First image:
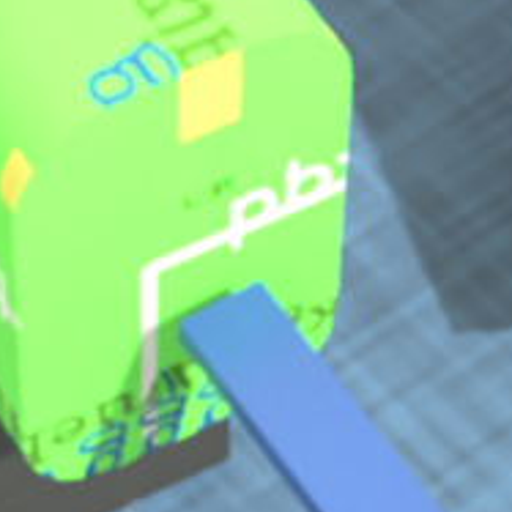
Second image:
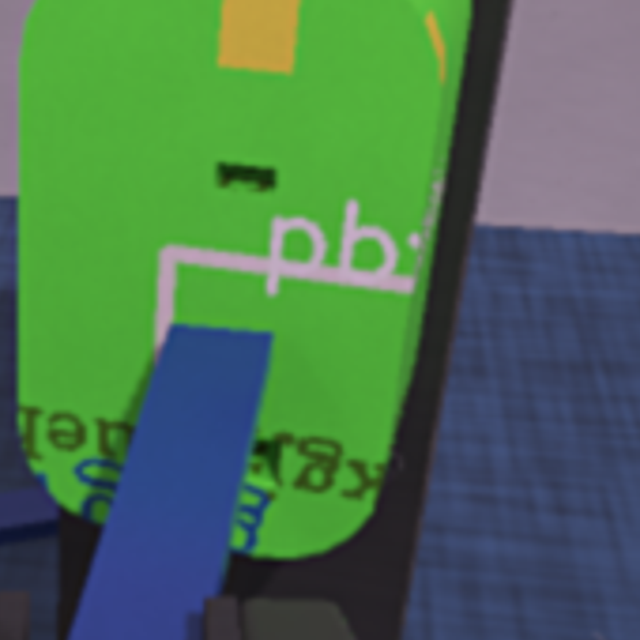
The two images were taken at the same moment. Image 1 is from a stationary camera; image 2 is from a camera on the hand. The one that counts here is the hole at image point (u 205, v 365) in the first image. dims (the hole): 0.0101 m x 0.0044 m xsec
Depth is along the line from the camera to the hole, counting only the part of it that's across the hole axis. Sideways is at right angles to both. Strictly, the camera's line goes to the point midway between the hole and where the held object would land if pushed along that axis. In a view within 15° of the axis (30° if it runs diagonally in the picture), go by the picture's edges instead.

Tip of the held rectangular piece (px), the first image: (218, 309)
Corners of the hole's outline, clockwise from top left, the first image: (158, 373), (251, 331), (250, 358), (158, 400)
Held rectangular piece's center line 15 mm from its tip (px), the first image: (312, 432)
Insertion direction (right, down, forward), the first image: [-0.45, -0.68, 0.58]
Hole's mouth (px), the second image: (222, 454)
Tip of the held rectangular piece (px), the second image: (220, 343)
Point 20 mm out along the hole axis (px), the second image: (169, 578)
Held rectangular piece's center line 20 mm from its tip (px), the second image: (181, 487)
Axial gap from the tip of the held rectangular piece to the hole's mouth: 3 mm
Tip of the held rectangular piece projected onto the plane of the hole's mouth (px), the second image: (228, 327)
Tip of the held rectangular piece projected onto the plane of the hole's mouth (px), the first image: (202, 287)
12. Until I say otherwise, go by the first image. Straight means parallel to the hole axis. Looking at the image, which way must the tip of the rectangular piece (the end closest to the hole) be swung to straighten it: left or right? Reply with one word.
right
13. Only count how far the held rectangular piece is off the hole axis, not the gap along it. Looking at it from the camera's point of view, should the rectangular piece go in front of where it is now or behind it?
behind
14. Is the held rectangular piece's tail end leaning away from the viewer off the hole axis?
Yes
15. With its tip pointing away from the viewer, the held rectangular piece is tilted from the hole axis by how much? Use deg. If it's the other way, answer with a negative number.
-7
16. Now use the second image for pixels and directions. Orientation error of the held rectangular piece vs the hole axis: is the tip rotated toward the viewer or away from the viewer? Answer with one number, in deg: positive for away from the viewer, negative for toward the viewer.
-4
